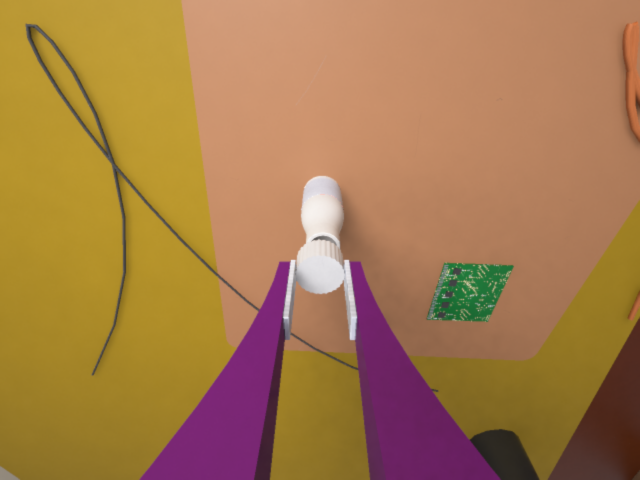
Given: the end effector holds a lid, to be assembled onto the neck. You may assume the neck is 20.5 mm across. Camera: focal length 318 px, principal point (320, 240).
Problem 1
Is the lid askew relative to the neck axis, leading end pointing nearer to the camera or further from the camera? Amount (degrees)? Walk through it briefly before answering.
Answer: If it were straight, the lid would be seen about 36° from end-on
It's seen about 36° from end-on
Its tail end leans 36 - 36 = 0°
So: 0°
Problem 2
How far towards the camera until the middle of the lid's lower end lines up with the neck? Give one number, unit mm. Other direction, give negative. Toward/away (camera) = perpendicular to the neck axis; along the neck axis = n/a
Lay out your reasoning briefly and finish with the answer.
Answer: Leading end at (320, 259), neck at (322, 247)
Gap along the axis ≈ 13.0 mm
Pushed straight on, it lands at (320, 246)
Its miss has a component of 1.7 px nearer to the camera
Scale that way ≈ 1.4 px/mm
Offset = 1.7 / 1.4 = 1.2 mm
So: -1.2
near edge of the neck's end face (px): (322, 233)
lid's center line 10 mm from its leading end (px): (319, 270)
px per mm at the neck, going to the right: 1.7
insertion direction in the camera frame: [0.00, -0.54, 0.84]
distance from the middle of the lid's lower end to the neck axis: 2.1 mm
